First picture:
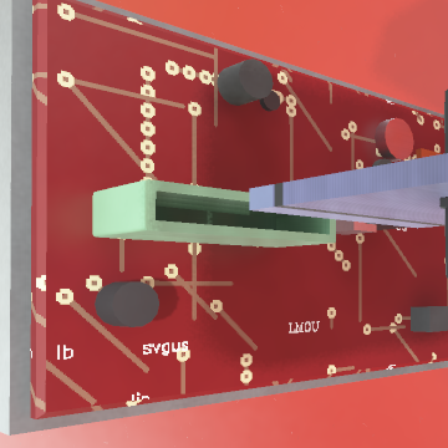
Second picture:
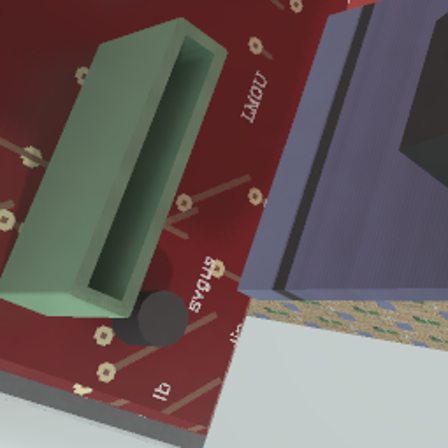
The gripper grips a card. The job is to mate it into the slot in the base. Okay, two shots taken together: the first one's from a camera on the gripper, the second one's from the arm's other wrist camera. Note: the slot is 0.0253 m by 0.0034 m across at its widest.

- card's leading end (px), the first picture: (343, 211)
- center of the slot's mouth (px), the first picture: (253, 215)
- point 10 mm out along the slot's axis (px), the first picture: (301, 208)
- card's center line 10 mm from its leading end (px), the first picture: (408, 203)
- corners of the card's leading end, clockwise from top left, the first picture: (248, 188), (416, 211), (416, 228), (248, 210)
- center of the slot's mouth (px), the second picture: (155, 163)
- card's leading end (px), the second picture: (293, 152)
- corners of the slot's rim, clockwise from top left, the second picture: (186, 33), (214, 54), (121, 301), (87, 286)
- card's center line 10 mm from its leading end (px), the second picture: (386, 138)
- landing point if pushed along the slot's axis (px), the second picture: (162, 172)
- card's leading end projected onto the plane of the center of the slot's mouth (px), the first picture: (250, 222)

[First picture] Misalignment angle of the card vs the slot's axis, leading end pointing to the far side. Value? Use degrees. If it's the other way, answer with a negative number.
0

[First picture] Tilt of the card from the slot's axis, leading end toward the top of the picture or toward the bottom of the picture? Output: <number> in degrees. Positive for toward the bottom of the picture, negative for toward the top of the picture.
0

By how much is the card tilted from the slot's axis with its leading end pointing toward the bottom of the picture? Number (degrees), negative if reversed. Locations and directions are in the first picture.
0

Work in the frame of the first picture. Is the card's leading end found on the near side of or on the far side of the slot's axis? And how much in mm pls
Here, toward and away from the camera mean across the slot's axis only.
1 mm to the near side
